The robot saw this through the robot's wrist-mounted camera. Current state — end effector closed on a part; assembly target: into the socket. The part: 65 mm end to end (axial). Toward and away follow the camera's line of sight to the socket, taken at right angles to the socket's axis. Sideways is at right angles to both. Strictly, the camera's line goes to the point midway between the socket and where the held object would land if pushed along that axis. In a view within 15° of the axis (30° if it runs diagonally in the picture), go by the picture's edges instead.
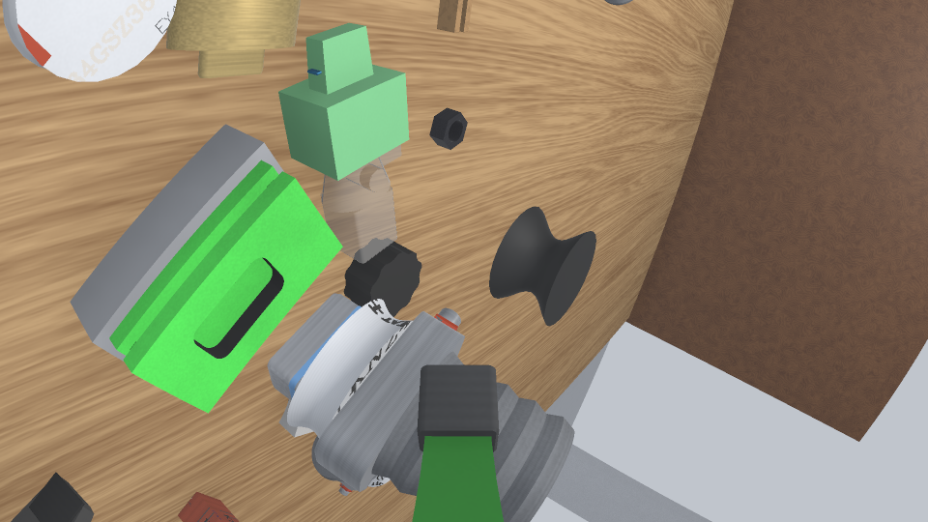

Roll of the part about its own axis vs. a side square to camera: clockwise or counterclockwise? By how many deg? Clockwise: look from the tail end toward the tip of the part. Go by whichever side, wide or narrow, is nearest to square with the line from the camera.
clockwise, 22 degrees
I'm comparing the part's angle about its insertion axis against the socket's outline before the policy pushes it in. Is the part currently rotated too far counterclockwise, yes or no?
No.
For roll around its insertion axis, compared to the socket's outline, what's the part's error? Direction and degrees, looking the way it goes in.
Clockwise 19°
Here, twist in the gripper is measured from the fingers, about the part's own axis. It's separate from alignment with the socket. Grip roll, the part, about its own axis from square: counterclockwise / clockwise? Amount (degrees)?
counterclockwise, 2 degrees
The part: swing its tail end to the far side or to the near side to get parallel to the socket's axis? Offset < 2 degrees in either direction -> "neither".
near side
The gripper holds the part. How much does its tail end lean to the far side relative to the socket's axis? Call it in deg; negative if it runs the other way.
16
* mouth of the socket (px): [240, 309]
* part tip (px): [303, 337]
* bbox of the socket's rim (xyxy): [188, 252, 288, 362]
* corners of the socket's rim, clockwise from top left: [260, 252], [288, 281], [222, 362], [188, 339]
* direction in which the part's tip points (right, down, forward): [-0.85, -0.49, 0.19]
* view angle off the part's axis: 69 degrees
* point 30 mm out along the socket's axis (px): [308, 368]
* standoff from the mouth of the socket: 25.3 mm
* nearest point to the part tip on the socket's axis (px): [295, 358]
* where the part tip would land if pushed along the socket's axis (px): [246, 290]
